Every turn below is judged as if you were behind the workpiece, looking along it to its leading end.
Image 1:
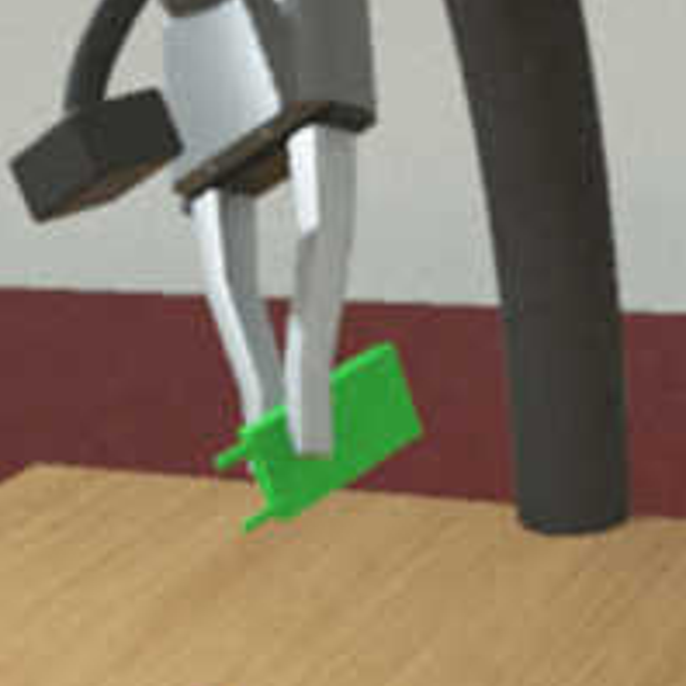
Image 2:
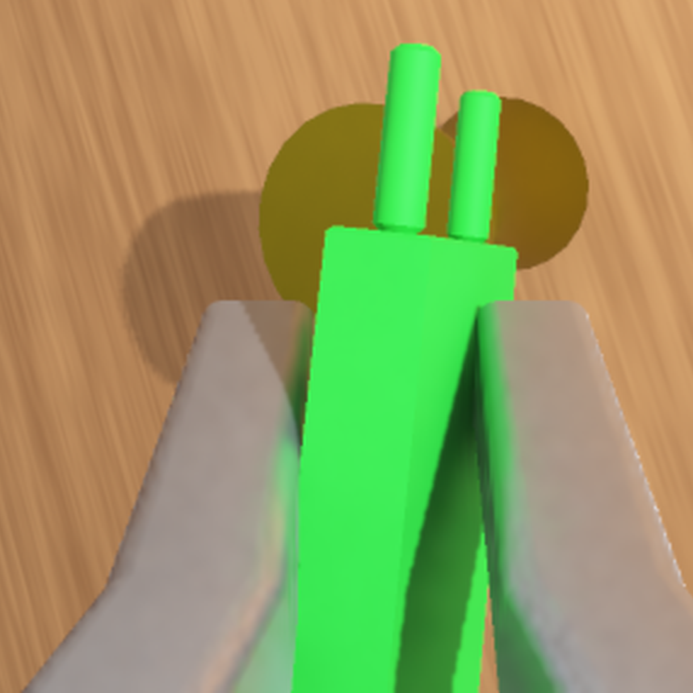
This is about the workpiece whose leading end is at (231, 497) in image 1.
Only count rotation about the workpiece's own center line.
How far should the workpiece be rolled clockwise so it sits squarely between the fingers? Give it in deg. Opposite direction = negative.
+16
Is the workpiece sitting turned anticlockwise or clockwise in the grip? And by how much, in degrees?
anticlockwise, 16°
